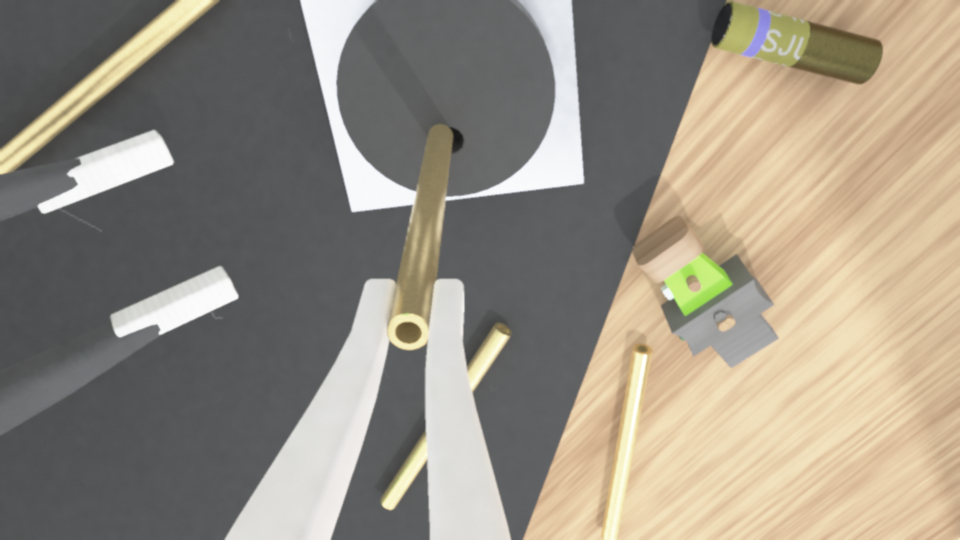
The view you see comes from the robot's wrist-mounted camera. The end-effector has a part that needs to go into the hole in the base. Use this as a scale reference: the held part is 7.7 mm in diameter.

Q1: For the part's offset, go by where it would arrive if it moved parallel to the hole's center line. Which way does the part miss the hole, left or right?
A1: left
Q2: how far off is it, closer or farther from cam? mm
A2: closer, 1.3 mm
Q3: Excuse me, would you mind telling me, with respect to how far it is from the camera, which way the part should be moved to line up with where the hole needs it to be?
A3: Farther from the camera
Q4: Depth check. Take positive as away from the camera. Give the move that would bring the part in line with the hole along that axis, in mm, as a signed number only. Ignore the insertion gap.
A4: +1.3
